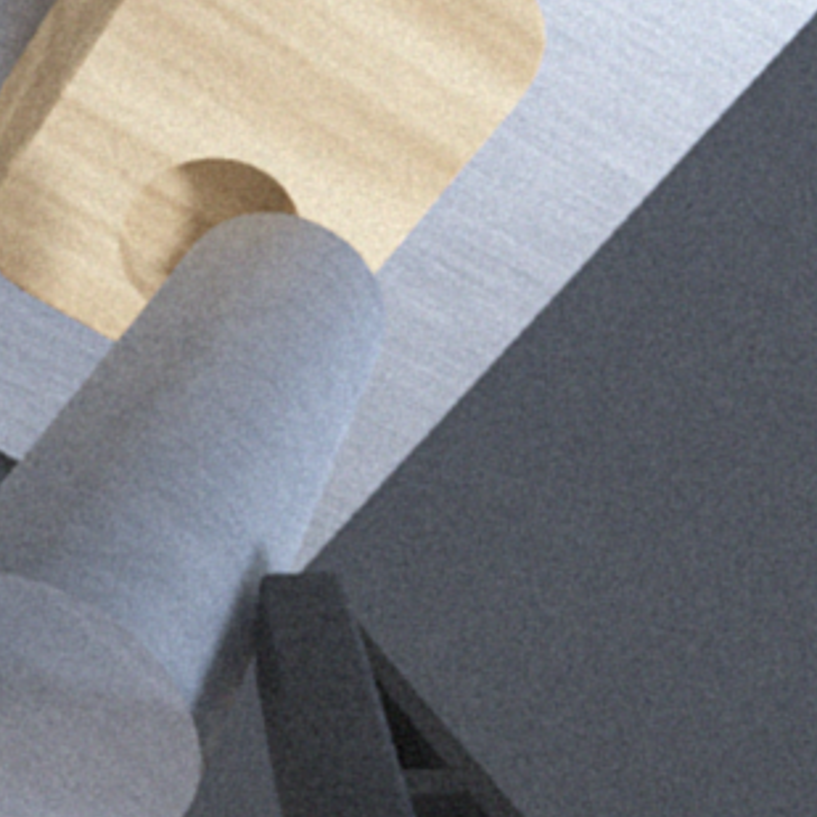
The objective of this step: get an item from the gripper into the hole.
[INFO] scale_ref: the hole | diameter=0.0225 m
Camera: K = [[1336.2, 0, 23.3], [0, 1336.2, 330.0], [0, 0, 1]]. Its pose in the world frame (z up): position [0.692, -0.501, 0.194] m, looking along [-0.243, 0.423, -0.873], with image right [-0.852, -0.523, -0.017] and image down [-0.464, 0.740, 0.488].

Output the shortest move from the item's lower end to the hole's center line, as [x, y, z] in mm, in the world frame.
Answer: [0.5, 6.2, 0.0]
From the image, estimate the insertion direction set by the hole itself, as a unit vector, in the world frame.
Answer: [0.00, 0.00, -1.00]
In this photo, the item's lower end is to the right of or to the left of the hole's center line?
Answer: Right
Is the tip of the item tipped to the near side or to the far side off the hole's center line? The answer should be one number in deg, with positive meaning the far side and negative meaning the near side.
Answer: +9
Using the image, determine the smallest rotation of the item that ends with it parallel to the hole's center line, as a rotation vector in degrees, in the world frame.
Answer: [10, -20, 0]
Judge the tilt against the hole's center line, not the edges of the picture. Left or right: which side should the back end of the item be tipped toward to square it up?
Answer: Right
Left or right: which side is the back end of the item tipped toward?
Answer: Left
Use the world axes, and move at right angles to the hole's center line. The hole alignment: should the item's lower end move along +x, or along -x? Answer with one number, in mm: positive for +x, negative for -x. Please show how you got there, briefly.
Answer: Move right ≈ -5.1 mm, along [-0.65, -0.76, 0.00]
Move to the far side ≈ 3.7 mm, along [-0.76, 0.65, 0.00]
x: -5.1 × -0.65 + 3.7 × -0.76 = 0.5 mm
Final answer: +0.5
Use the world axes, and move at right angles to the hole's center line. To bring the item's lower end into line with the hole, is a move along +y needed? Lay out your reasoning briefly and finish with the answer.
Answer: Move right ≈ -5.1 mm, along [-0.65, -0.76, 0.00]
Move to the far side ≈ 3.7 mm, along [-0.76, 0.65, 0.00]
y: -5.1 × -0.76 + 3.7 × 0.65 = 6.3 mm
Final answer: Yes
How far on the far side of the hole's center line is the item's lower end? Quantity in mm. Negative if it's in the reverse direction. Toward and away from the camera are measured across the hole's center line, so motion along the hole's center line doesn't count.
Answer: -3.7
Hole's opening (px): [210, 242]
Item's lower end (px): [276, 313]
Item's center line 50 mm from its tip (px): [110, 591]
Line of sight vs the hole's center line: 26°
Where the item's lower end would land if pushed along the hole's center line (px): [243, 204]
